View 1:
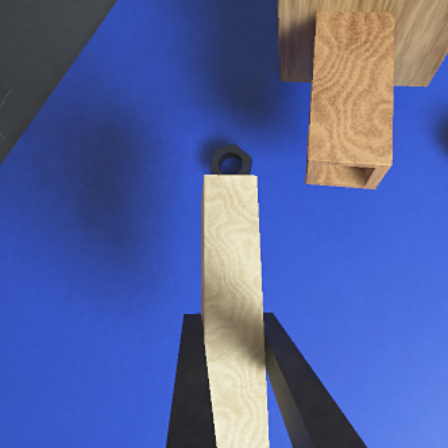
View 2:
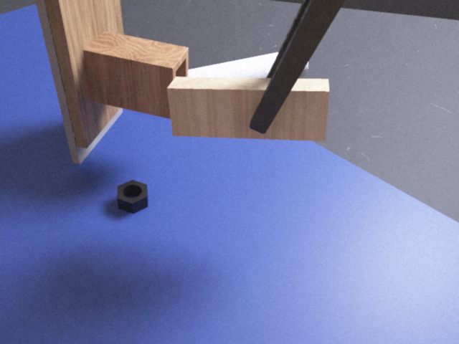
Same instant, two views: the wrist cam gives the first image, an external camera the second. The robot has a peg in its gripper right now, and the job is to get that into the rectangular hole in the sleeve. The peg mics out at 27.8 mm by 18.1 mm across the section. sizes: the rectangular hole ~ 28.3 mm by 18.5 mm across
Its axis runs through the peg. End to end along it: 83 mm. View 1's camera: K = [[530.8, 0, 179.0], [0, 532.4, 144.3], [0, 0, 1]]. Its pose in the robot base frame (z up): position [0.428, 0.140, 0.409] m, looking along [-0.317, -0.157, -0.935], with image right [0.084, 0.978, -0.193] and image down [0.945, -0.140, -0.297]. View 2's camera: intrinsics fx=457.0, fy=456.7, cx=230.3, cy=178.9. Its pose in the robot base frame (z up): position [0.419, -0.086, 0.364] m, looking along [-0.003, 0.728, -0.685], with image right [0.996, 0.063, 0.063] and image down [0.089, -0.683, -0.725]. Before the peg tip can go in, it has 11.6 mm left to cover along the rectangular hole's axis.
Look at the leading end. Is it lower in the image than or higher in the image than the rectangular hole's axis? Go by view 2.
Lower
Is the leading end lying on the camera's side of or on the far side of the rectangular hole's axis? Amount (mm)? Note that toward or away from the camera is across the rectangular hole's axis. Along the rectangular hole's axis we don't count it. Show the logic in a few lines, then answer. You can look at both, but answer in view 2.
View 2: leading end at (174, 106), rectangular hole at (181, 84)
View 1: leading end at (227, 189), rectangular hole at (344, 175)
Let g be the gap along the axis, d the offset away from view 2's camera, and s the offset downward in view 2
s ≈ 13.7 mm
In view 2 it looks -1.6 mm out along the axis: 0.95 g + 0.3 d - 0.01 s = -1.6
In view 1 it looks -40.8 mm across the axis (right is positive): 0.77 d - 0.64 s = -40.8
Solving: g = 11.6 mm, d = -41.6 mm
Final answer: Camera's side, 41.6 mm
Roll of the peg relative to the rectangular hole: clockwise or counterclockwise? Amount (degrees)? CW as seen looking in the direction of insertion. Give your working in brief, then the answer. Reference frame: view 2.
Across its leading end, its midline runs from (171, 82) to (176, 129)
Matched to the rectangular hole, that would run from (170, 84) to (177, 126)
So it's rolled about 11° clockwise
Final answer: Clockwise, 11°
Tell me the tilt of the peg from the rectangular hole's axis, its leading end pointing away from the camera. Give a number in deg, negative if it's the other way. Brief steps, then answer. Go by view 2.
If it were straight, the peg would be seen about 72° from end-on
It's seen about 74° from end-on
Its back end leans 74 - 72 = 2° away from the camera, so its leading end points towards the camera
Final answer: -2
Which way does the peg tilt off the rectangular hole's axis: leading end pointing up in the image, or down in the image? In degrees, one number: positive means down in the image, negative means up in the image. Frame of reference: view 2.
10
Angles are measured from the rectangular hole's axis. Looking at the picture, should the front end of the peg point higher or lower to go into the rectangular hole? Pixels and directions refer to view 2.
higher
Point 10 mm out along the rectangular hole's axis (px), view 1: (342, 201)
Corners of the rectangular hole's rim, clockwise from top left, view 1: (320, 164), (375, 167), (364, 186), (316, 182)
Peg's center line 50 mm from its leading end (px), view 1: (230, 333)
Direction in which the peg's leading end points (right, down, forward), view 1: [0.02, -0.91, 0.42]
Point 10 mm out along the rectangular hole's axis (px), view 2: (196, 87)
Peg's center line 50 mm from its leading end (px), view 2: (264, 108)
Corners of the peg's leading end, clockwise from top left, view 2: (175, 76), (180, 122), (172, 136), (167, 88)
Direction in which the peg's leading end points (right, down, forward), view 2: [-0.99, -0.05, 0.15]
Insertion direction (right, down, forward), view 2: [-0.96, -0.23, 0.16]
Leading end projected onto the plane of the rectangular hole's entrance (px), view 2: (154, 102)
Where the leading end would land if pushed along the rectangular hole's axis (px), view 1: (230, 158)
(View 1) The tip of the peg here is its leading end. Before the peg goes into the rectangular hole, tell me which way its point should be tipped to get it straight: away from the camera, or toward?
Toward
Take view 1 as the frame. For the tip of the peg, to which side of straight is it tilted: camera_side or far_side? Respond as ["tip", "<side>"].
["tip", "far_side"]
